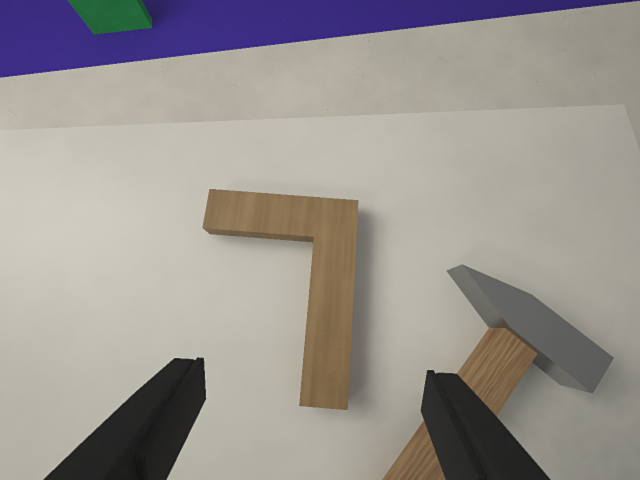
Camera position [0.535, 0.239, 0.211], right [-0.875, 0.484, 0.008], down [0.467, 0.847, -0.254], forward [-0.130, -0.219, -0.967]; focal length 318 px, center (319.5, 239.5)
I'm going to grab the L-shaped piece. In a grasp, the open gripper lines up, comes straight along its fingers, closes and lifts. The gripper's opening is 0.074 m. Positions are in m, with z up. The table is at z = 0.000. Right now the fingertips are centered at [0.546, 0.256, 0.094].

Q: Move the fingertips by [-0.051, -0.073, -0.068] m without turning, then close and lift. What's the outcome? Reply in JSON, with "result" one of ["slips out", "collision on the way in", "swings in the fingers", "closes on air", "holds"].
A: {"result": "closes on air"}

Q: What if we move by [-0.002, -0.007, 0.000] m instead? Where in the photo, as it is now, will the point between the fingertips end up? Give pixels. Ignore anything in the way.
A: [311, 362]

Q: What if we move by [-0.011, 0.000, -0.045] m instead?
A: [335, 354]

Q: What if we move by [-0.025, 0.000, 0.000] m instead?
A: [377, 346]

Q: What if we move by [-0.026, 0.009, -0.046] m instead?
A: [370, 354]

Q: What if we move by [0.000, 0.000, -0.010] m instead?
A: [314, 378]

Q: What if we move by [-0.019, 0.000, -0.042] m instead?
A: [349, 347]

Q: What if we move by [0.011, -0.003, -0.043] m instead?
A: [291, 372]
